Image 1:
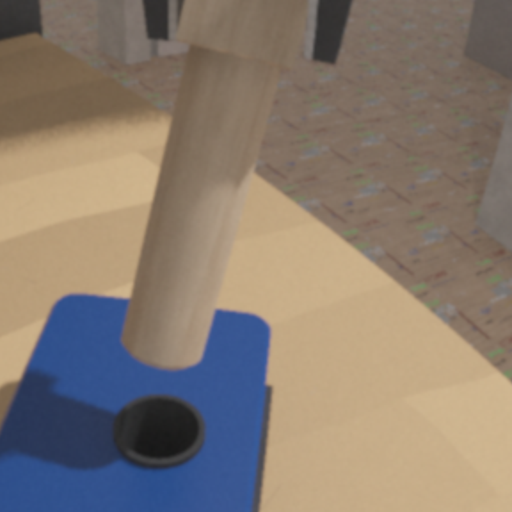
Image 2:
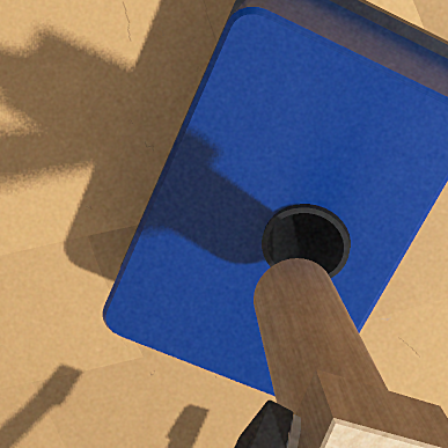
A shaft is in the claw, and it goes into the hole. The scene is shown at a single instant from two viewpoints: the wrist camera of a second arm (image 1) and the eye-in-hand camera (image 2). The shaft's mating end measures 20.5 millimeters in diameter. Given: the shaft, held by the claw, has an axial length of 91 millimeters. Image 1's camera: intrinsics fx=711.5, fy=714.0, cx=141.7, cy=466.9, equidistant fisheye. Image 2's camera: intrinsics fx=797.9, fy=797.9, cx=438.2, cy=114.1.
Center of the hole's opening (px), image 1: (159, 427)
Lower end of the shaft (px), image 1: (159, 353)
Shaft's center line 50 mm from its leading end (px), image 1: (209, 158)
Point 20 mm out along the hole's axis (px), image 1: (159, 375)
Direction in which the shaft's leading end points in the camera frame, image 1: [-0.21, 0.80, 0.56]
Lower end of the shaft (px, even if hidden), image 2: (293, 293)
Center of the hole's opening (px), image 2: (305, 246)
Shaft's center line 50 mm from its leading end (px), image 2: (326, 383)
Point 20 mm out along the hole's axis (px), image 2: (295, 285)
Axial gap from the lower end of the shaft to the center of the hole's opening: 25.9 mm
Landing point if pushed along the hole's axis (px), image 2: (307, 242)
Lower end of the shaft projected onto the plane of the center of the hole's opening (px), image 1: (159, 423)
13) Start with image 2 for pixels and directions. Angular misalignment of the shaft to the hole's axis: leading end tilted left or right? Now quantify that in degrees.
Left, 13°
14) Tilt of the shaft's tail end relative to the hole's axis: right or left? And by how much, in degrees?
Right, 13°
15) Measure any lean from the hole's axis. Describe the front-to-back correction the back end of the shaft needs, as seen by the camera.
Leaning away from the camera
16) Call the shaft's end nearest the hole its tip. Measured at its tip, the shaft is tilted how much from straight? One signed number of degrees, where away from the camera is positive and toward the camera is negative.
+17°
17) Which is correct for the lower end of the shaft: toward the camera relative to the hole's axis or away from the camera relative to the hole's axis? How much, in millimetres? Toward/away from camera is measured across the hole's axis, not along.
Toward, 1.6 mm
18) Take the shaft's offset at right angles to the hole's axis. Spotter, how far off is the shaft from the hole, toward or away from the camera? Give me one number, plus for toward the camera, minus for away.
+1.6 mm
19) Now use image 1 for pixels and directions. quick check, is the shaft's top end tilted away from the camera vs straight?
yes
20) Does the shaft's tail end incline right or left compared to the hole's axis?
Right
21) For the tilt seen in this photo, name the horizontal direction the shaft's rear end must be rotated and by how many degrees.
Left, 13°
